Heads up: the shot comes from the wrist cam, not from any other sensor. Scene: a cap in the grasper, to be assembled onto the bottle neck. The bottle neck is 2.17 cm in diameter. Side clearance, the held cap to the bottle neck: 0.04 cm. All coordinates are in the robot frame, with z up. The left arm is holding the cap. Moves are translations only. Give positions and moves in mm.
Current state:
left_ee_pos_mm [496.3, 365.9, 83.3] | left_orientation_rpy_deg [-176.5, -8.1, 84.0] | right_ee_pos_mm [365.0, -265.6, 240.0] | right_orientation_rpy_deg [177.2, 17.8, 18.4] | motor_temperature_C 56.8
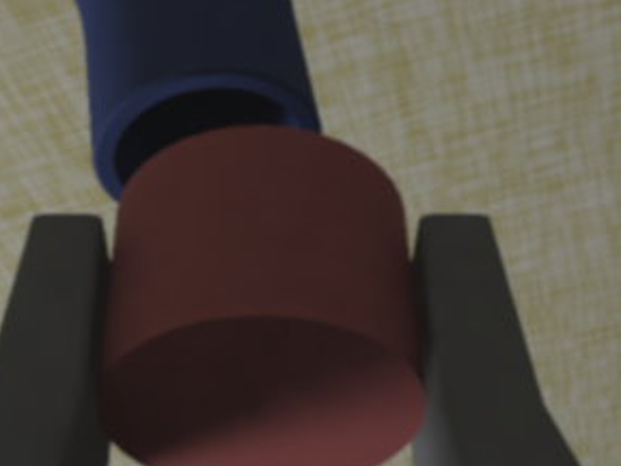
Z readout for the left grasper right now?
83.3 mm
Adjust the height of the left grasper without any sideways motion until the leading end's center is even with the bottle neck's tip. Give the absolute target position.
[496.3, 365.9, 73.7]
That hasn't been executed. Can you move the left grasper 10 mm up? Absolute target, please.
[496.3, 365.9, 93.3]
